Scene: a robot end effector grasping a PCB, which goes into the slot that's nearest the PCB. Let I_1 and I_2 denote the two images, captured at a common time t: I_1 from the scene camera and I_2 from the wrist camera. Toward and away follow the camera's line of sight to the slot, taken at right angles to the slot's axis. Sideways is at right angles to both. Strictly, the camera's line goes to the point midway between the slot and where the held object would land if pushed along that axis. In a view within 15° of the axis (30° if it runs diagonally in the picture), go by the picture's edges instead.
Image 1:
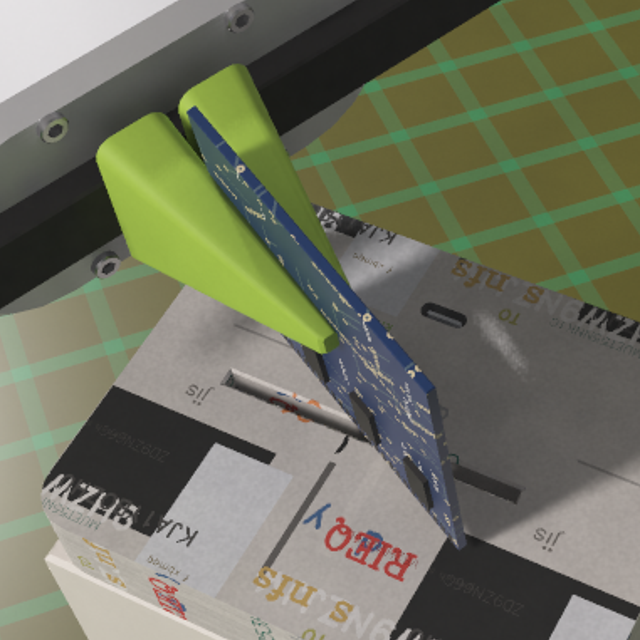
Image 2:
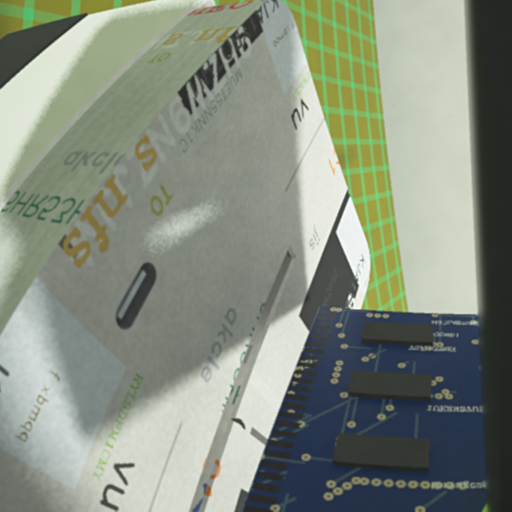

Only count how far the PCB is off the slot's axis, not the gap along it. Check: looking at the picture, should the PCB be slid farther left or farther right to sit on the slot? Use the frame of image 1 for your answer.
Farther right
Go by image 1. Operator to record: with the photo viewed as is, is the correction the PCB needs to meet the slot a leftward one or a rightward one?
Rightward
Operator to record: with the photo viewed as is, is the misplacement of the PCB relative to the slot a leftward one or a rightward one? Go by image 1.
Leftward
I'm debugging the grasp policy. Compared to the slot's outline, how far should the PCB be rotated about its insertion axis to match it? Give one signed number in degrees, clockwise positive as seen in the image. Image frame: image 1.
-25°
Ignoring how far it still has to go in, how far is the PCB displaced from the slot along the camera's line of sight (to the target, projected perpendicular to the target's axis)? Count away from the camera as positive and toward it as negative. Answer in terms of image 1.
-2 mm
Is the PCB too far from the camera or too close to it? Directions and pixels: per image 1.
Too close to the camera, by 2 mm.
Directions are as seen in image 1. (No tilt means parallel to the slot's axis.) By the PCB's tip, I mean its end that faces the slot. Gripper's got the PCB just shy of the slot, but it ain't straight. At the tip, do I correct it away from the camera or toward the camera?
Toward
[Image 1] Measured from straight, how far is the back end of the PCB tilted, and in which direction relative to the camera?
11°, toward the camera
